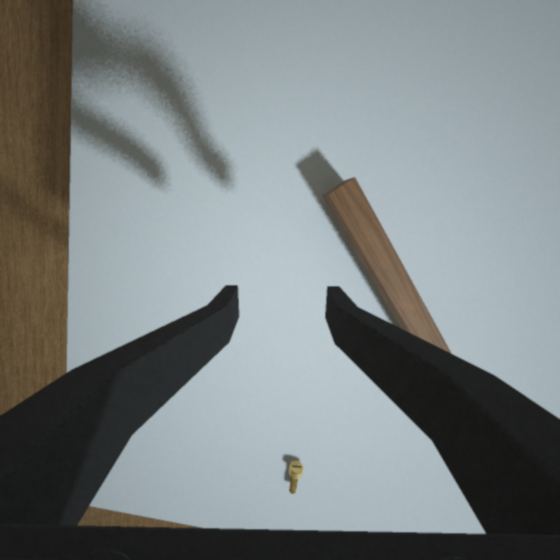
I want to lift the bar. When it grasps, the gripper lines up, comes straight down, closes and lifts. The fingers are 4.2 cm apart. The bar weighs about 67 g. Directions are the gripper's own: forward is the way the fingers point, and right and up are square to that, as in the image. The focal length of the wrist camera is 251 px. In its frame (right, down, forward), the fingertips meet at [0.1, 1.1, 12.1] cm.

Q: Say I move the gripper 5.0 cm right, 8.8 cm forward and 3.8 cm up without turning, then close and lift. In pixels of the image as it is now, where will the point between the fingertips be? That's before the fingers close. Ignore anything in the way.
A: [347, 212]

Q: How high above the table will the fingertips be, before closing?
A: 0.6 cm

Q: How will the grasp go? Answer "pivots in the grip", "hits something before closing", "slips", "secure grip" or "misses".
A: secure grip

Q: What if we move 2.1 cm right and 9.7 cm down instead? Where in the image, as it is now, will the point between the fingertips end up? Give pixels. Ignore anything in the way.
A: [315, 453]

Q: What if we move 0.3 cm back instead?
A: [282, 304]
